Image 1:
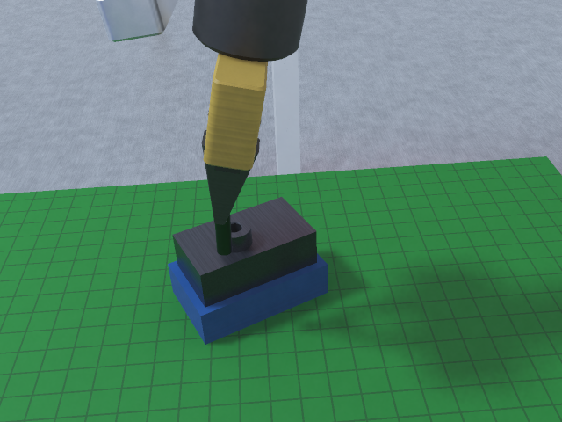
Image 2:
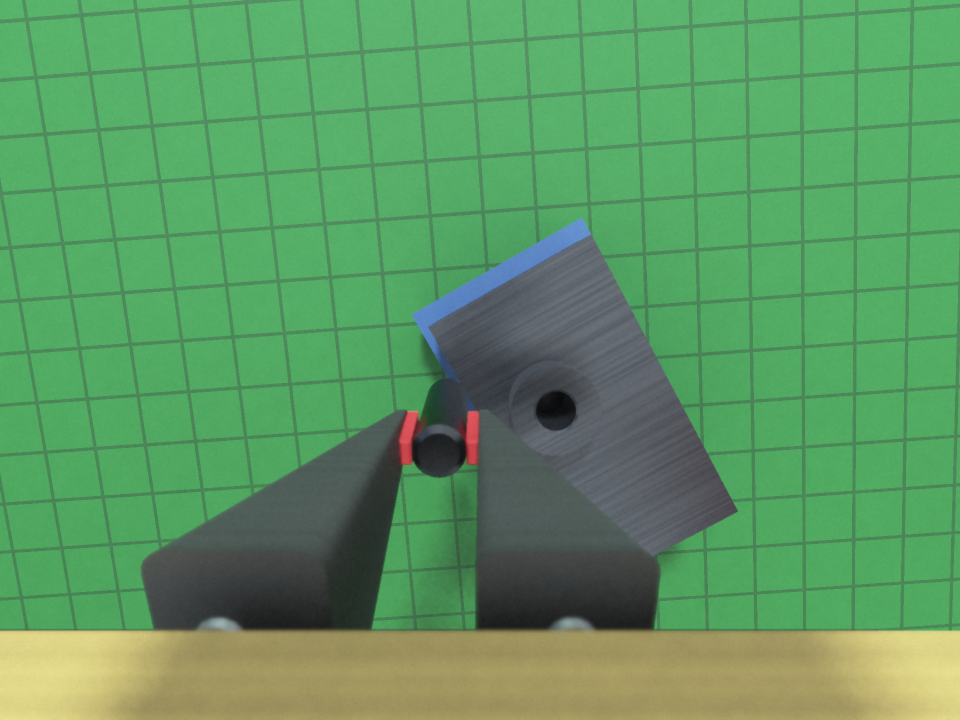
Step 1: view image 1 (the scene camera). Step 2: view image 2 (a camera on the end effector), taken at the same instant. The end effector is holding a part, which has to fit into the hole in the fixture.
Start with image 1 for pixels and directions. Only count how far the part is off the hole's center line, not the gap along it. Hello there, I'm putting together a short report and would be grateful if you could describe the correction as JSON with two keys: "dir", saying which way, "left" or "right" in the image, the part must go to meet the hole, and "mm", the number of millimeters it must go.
{"dir": "right", "mm": 8.5}
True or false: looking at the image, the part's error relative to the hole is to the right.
False
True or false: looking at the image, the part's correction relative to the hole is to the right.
True
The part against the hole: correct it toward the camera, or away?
away
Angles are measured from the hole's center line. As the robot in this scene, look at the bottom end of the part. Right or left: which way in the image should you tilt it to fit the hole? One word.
right
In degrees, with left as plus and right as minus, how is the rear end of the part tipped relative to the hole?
-2°
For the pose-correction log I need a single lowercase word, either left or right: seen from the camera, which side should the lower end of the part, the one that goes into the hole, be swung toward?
right
